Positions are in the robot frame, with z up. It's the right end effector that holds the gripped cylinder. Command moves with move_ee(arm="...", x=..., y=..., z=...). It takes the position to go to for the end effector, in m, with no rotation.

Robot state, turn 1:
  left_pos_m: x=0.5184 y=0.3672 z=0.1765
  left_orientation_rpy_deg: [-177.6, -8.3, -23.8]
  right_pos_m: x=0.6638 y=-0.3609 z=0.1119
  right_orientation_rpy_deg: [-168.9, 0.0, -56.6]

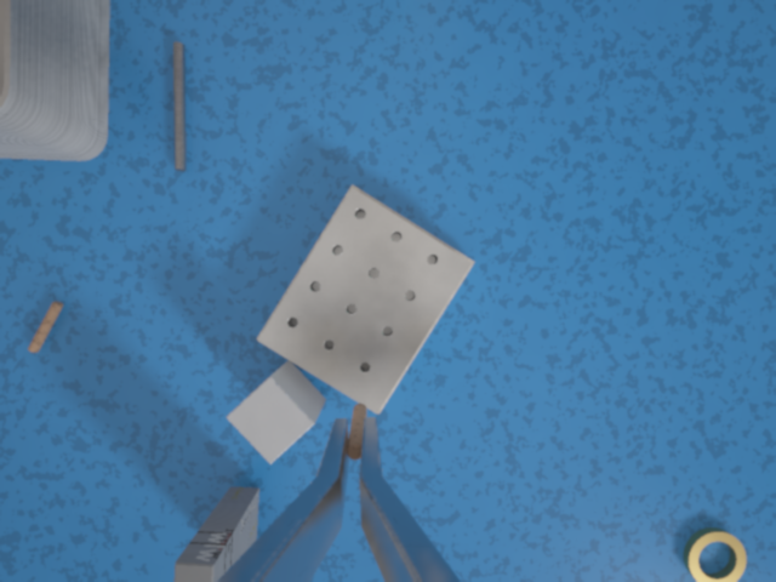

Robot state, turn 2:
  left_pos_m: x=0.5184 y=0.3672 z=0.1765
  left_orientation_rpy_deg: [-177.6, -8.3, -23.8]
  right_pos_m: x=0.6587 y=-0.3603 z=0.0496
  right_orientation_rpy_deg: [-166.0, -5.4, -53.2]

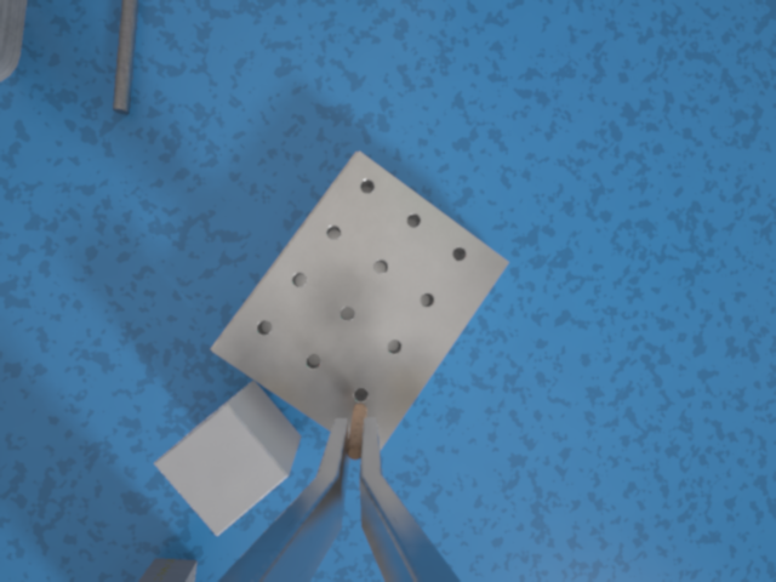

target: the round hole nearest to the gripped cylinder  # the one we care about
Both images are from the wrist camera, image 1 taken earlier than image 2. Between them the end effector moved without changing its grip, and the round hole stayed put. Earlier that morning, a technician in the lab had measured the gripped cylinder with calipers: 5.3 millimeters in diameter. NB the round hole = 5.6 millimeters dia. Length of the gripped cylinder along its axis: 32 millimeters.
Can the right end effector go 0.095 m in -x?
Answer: move_ee(arm="right", x=0.5637, y=-0.3603, z=0.0496)
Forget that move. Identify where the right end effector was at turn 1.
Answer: x=0.6638 y=-0.3609 z=0.1119
